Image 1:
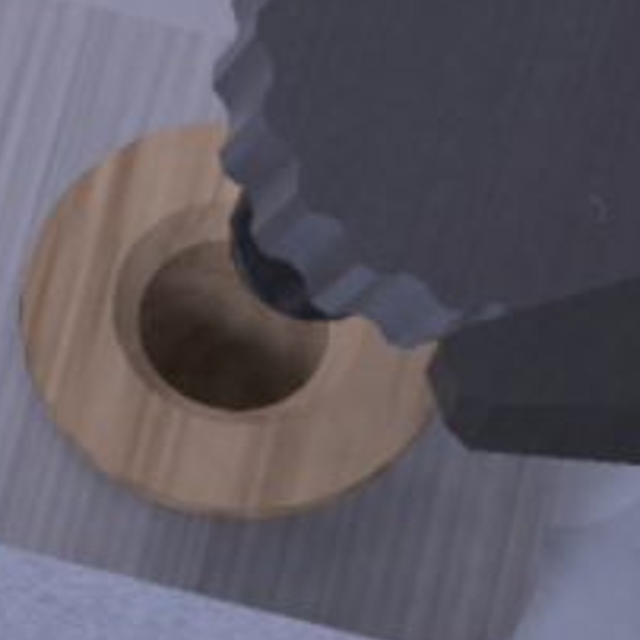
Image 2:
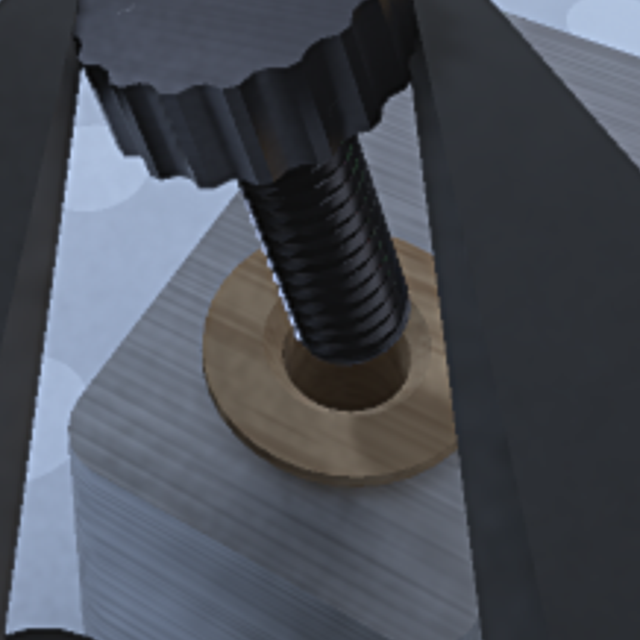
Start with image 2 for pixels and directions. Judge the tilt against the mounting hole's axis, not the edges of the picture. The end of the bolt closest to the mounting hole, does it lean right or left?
It leans right.
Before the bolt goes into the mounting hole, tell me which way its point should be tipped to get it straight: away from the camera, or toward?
Toward
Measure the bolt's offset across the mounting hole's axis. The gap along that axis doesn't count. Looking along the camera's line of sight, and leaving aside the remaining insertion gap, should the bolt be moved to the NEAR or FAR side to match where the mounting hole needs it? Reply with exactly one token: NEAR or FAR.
FAR
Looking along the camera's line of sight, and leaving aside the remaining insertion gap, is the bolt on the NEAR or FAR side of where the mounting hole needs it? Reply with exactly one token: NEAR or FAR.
NEAR
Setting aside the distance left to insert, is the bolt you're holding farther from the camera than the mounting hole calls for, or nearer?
Nearer
